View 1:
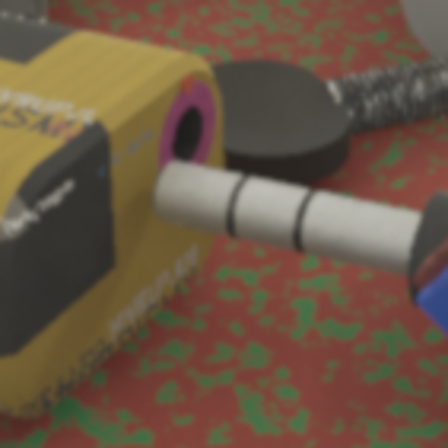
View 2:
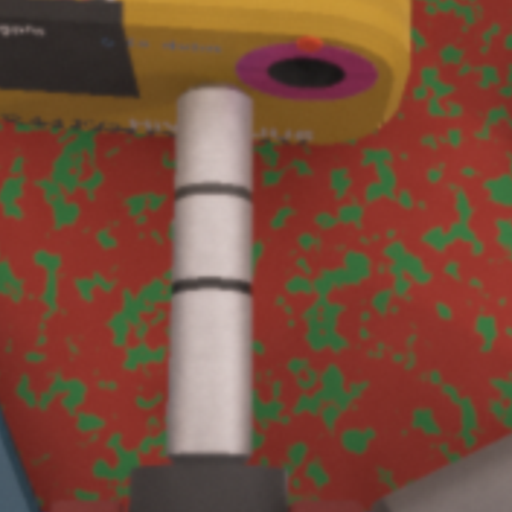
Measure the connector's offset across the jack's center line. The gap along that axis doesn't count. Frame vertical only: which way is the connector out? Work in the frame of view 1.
Toward the bottom
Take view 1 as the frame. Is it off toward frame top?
No
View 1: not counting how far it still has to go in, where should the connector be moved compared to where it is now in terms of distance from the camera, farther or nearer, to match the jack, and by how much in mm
farther, 5.3 mm
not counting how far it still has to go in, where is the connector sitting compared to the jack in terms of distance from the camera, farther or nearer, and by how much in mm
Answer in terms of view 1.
nearer, 5.3 mm
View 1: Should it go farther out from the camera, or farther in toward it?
Farther out from the camera, 5.3 mm.
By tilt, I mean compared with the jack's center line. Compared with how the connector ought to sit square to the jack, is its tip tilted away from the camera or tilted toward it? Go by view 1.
Toward it
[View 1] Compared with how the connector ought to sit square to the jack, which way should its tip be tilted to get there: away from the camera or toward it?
Away from the camera
